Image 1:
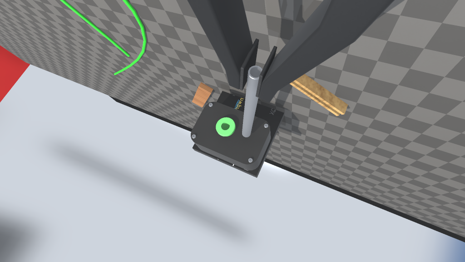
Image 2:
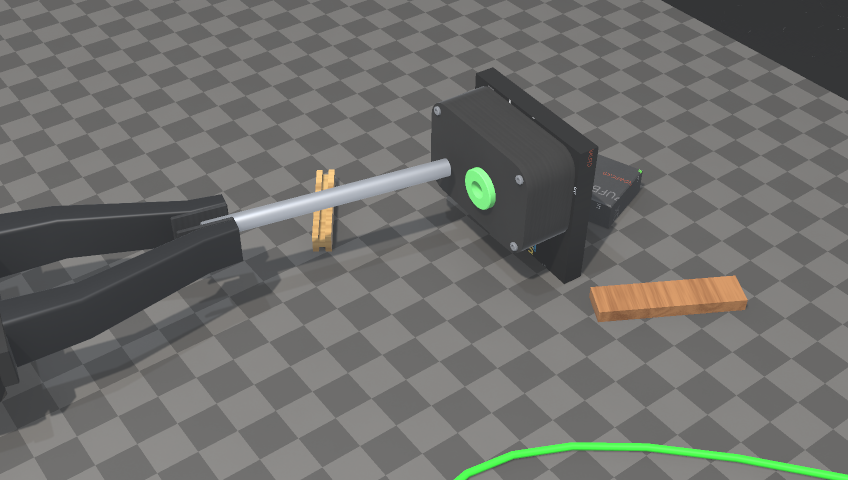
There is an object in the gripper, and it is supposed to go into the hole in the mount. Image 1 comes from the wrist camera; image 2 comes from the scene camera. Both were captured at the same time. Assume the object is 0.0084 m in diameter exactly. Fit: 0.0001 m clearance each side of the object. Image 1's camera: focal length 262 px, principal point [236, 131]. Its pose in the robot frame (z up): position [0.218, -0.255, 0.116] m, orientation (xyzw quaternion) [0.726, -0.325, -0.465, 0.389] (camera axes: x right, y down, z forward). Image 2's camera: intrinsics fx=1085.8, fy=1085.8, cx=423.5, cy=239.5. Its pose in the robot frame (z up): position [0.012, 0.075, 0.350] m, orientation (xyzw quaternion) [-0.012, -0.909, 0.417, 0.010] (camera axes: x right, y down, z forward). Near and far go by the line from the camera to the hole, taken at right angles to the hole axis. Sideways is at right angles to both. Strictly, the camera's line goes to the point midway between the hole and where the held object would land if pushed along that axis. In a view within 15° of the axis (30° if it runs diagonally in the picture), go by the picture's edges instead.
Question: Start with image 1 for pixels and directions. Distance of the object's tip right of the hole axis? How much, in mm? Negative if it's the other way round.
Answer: 16.5
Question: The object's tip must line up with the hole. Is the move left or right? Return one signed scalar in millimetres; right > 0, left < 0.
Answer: -16.5
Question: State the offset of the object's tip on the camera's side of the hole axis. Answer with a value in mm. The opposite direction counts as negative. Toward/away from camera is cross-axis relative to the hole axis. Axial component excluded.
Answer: 15.3
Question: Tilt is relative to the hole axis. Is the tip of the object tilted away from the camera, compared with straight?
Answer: Yes
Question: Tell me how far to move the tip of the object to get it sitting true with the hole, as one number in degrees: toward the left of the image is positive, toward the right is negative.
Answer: -6°
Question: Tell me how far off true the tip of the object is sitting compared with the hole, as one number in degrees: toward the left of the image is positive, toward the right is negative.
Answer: 6°
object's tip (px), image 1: [246, 133]
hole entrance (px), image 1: [225, 126]
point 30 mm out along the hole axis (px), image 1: [219, 113]
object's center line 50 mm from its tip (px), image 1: [249, 115]
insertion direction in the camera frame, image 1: [0.14, 0.35, 0.93]
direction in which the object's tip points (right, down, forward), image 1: [-0.01, 0.29, 0.96]
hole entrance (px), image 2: [477, 189]
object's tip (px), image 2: [447, 167]
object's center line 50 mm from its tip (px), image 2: [347, 193]
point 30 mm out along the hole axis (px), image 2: [421, 212]
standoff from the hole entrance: 0.8 mm
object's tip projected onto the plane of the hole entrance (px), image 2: [448, 166]
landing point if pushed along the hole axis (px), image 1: [246, 133]
